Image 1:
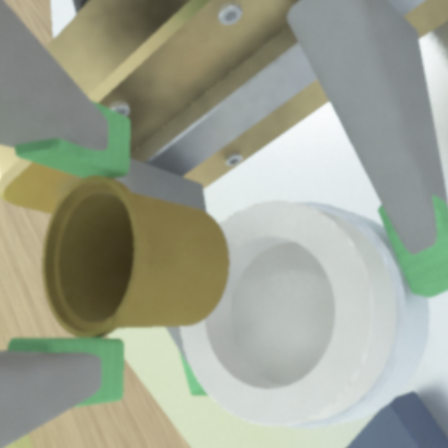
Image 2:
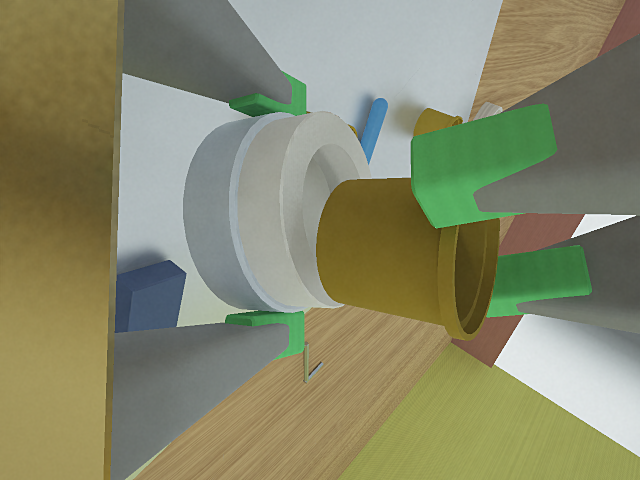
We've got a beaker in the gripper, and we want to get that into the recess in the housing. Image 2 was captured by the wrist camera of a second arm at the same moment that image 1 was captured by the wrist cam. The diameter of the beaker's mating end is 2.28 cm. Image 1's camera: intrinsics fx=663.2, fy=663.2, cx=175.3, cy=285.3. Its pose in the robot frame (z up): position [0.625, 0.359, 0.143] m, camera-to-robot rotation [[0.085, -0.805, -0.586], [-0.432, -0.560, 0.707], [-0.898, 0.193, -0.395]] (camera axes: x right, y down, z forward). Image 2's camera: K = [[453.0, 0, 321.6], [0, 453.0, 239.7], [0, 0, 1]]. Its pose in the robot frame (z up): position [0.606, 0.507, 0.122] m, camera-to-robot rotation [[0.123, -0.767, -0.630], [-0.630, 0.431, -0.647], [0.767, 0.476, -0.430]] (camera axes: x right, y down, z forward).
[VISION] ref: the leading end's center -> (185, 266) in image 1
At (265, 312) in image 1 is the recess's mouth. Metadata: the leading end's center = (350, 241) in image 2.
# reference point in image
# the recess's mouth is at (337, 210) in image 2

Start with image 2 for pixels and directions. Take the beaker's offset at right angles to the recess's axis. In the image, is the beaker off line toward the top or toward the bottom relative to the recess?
Toward the bottom
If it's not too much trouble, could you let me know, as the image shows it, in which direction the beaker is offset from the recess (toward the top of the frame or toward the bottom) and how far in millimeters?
Toward the bottom of the frame, 6.4 mm
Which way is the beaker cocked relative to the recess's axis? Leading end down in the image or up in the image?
up
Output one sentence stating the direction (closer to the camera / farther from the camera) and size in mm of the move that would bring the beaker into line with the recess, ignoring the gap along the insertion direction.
Move it 13.2 mm farther from the camera.
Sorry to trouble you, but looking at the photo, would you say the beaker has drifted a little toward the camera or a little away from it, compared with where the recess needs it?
toward
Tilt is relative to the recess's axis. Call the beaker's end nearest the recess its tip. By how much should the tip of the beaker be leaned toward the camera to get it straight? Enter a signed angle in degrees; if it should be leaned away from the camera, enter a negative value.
3°
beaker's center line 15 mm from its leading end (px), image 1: (124, 260)
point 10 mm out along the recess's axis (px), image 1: (234, 310)
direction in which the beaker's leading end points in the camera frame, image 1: [0.73, 0.06, 0.69]
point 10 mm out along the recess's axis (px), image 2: (380, 207)
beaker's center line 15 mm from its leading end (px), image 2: (429, 248)
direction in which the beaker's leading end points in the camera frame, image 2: [-0.84, -0.08, 0.54]
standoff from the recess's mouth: 9.4 mm
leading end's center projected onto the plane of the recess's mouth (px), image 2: (307, 242)
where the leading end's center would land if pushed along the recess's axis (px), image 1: (214, 270)
